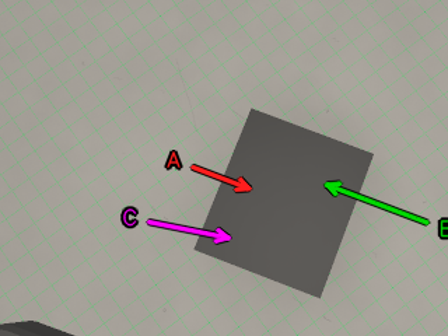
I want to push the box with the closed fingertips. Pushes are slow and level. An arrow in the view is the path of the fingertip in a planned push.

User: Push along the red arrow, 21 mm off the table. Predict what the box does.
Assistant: It slides along with almost no turn.
